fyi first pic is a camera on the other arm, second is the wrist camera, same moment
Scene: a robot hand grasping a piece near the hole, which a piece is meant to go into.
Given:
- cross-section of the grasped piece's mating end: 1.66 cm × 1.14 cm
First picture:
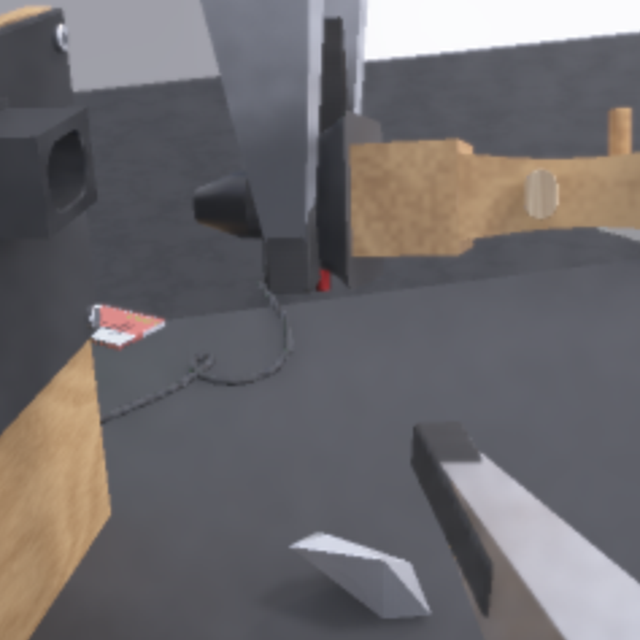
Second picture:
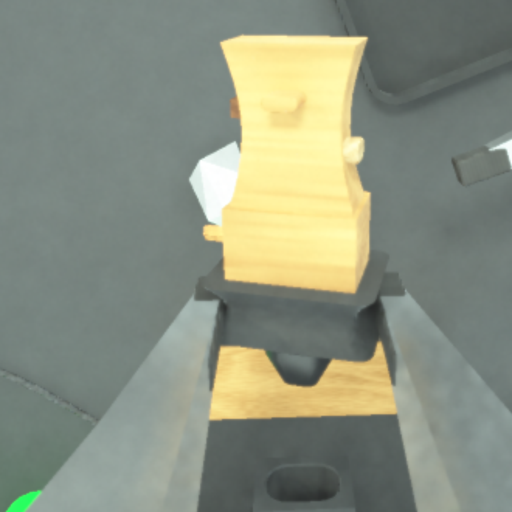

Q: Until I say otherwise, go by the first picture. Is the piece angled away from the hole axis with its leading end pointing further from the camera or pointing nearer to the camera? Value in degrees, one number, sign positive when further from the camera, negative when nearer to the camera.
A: 1

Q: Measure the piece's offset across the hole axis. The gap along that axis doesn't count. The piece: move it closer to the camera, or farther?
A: Closer

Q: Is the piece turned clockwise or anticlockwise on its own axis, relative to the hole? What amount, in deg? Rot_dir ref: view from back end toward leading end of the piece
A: Clockwise, 16°

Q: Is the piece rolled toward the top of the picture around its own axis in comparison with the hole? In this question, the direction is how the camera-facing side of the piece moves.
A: Yes

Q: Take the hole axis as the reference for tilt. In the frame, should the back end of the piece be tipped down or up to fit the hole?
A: down

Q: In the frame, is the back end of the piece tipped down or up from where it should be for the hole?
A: up

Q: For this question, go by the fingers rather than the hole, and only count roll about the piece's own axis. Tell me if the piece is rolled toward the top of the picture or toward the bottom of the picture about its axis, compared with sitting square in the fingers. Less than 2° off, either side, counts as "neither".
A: Up
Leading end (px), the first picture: (201, 205)
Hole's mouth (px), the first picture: (68, 170)
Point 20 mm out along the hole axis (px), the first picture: (176, 170)
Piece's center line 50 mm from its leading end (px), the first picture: (503, 195)
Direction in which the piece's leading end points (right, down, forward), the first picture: [-0.95, 0.01, 0.32]
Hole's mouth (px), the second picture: (303, 481)
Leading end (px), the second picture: (300, 378)
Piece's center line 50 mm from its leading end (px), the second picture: (297, 174)
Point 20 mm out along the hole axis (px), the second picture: (302, 408)
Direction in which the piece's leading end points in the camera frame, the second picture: [0.01, 0.94, 0.34]
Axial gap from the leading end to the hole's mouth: 24 mm
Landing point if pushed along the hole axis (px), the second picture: (302, 463)
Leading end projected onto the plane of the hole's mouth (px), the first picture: (73, 204)
